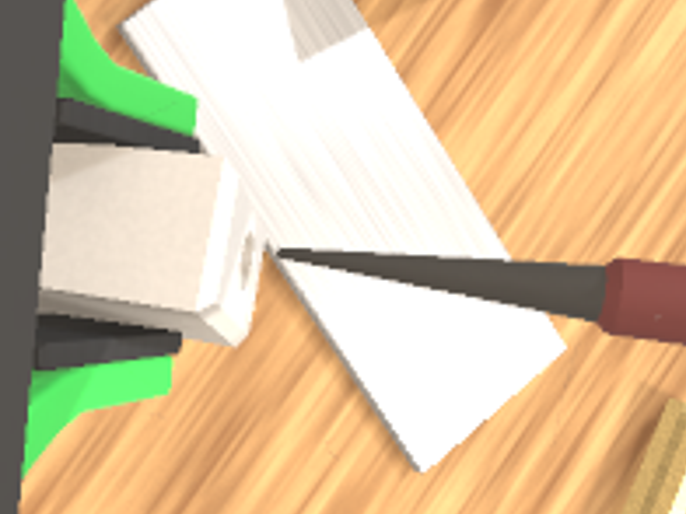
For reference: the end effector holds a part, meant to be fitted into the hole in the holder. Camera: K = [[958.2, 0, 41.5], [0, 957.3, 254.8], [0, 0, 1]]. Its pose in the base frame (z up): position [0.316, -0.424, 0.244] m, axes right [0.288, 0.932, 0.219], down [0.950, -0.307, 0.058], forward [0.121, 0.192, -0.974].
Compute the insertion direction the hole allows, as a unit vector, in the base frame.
[-0.35, -0.74, -0.57]
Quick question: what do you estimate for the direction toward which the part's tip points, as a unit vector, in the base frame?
[-0.36, -0.77, -0.53]
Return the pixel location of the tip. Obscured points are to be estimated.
(277, 252)
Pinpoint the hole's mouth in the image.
(246, 261)
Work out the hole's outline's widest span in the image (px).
61 px
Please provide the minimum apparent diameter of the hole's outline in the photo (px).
11 px
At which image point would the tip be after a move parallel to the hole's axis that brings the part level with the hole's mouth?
(252, 249)
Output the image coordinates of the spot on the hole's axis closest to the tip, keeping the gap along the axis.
(272, 265)
